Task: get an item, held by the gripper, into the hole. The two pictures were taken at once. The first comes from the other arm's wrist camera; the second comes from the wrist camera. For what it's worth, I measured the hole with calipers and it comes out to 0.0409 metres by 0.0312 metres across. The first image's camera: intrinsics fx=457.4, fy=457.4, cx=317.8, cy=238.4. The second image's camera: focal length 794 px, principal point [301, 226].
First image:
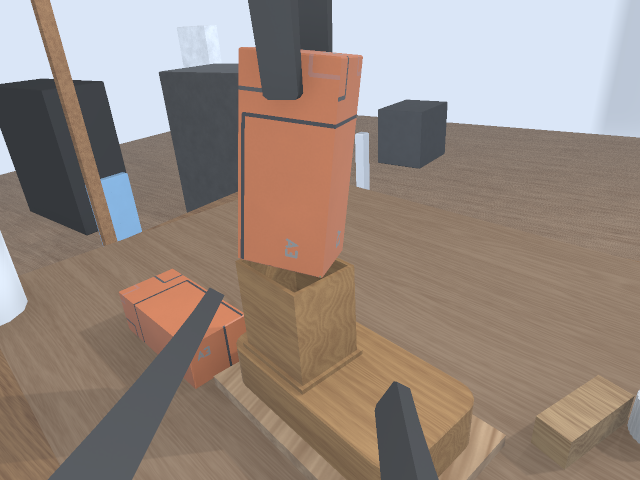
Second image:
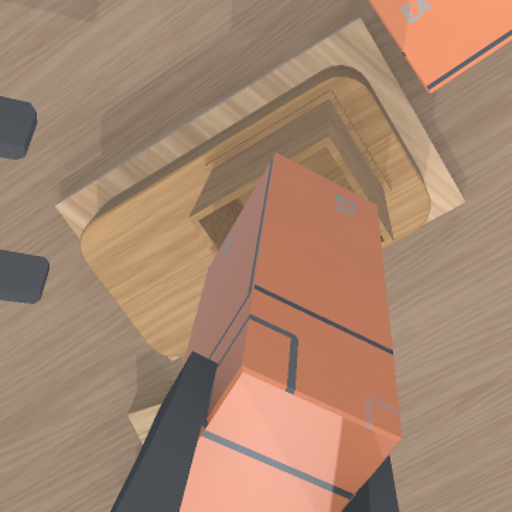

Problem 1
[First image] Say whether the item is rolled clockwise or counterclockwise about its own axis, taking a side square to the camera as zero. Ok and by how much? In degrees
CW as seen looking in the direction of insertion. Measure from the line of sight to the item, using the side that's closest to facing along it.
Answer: Clockwise, 21°
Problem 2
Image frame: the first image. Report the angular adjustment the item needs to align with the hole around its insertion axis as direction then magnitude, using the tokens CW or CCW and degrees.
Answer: CW 29
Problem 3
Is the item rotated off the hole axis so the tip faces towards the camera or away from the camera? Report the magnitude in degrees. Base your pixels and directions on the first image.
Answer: Towards, 1°
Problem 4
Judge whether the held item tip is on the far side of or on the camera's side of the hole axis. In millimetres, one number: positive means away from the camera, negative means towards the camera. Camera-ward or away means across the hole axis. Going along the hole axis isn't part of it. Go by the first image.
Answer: 0.0
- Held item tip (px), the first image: [292, 254]
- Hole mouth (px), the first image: [293, 263]
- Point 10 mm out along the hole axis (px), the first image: [291, 244]
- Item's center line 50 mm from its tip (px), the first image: [298, 147]
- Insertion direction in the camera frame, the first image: [0.06, 0.90, 0.43]
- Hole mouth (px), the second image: [291, 230]
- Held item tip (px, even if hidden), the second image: [290, 236]
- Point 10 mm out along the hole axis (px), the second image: [289, 244]
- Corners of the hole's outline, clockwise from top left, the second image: [198, 220], [326, 146], [384, 240], [259, 309]
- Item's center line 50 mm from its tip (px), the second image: [279, 349]
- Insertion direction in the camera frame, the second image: [0.04, -0.35, 0.94]
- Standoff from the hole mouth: 4.4 mm
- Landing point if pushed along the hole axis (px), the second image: [291, 230]
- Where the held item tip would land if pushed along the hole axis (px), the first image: [292, 263]
